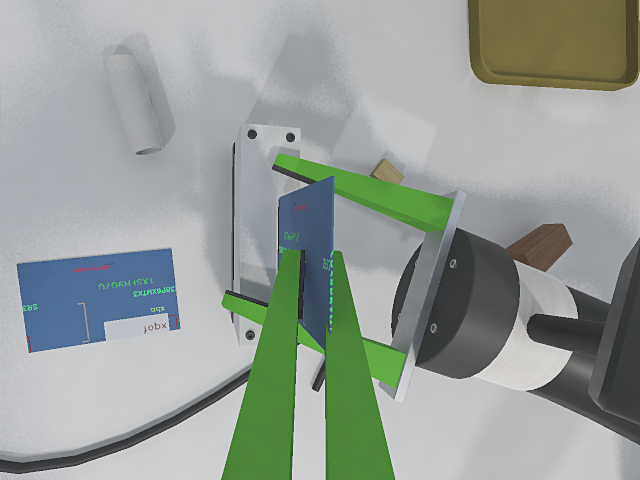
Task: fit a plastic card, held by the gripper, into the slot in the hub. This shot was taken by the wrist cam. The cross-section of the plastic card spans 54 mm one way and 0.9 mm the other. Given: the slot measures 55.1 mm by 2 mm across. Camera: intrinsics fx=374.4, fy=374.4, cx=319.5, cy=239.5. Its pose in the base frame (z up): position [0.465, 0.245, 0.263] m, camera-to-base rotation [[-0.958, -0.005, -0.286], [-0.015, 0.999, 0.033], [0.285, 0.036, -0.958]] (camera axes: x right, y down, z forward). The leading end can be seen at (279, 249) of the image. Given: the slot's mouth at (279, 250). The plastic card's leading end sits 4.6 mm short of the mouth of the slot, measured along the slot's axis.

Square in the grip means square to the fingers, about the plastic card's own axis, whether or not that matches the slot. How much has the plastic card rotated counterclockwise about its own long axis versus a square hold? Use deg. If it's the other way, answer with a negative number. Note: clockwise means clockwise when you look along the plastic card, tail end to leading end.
0
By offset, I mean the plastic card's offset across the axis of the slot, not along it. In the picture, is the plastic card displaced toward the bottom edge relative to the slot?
No
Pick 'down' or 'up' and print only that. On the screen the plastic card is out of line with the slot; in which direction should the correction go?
down
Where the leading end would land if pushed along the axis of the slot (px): (278, 248)
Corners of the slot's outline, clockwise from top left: (278, 199), (282, 199), (280, 300), (277, 301)
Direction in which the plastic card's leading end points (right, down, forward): [-0.29, -0.03, 0.96]
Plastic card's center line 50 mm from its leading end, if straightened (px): (302, 257)
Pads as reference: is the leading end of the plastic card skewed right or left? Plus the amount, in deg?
Left, 16 deg
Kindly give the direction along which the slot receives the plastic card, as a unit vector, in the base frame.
[0.00, 0.00, -1.00]
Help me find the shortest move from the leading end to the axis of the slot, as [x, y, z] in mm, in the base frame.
[-0.9, 0.8, 0.0]
